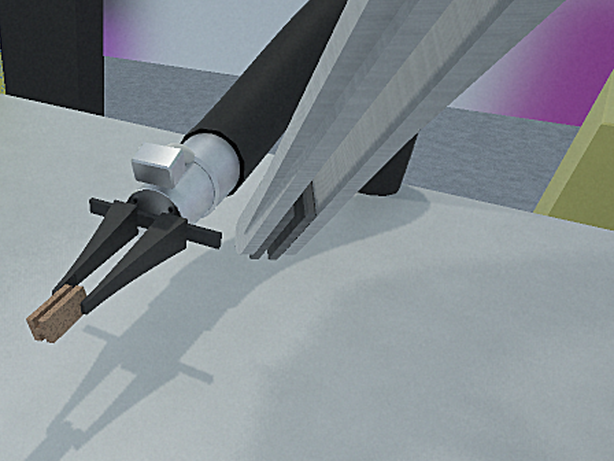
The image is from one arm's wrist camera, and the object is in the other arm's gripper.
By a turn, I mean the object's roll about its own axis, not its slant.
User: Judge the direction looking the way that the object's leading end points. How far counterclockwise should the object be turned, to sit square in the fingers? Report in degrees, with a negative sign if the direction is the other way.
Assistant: 17
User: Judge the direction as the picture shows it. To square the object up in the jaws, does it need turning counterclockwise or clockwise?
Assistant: Clockwise
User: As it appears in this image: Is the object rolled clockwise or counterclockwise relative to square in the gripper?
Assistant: Counterclockwise
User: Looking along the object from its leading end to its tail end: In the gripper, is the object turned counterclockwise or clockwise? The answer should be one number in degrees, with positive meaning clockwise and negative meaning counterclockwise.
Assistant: -17
